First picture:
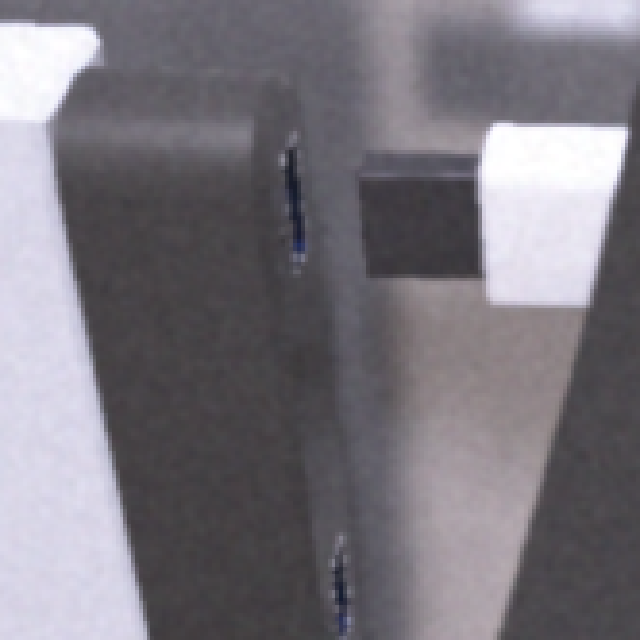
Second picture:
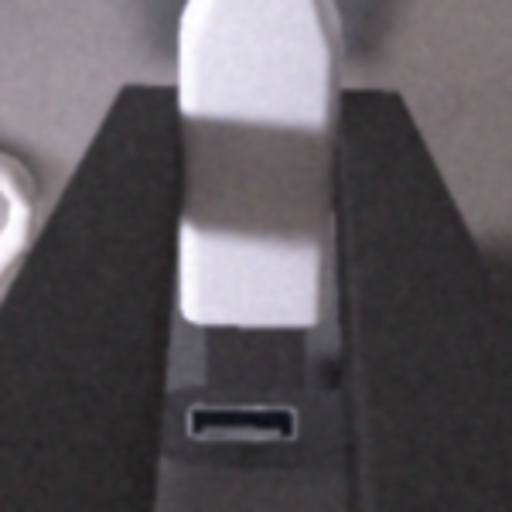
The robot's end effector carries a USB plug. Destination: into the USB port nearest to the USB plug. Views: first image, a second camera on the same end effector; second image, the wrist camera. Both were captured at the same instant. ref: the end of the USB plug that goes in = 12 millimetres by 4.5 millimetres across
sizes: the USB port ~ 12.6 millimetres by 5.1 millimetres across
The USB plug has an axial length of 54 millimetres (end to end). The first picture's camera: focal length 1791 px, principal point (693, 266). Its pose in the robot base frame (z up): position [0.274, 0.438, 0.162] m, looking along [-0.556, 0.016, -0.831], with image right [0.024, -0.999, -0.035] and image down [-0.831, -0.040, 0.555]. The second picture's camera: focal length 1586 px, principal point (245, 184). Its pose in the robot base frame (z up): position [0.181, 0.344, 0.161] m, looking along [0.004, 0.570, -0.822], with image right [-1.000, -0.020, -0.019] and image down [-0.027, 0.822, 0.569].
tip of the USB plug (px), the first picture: (365, 214)
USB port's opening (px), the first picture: (295, 204)
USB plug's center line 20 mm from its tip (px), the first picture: (570, 219)
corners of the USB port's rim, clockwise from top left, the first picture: (294, 134), (307, 244), (295, 273), (282, 161)
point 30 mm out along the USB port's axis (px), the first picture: (604, 216)
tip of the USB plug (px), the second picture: (254, 378)
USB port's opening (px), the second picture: (241, 422)
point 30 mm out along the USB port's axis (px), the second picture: (246, 227)
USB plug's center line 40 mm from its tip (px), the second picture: (260, 95)
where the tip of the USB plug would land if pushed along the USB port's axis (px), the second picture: (253, 418)
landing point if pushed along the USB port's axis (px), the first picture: (298, 212)

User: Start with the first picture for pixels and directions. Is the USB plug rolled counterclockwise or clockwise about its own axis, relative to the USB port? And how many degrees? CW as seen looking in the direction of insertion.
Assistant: 0°

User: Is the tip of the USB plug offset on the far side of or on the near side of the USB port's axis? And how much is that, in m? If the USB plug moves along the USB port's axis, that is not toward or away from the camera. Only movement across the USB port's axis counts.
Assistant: far side, 0.0014 m

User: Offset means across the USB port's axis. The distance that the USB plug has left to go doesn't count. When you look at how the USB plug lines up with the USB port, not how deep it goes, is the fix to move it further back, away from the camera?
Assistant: No

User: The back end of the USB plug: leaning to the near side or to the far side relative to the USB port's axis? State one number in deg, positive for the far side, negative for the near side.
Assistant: 1

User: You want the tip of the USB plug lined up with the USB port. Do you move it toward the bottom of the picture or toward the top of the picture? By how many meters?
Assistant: up, 0.0007 m

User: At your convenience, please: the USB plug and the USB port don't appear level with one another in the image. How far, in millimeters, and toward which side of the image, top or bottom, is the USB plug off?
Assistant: Toward the bottom, 0.7 mm
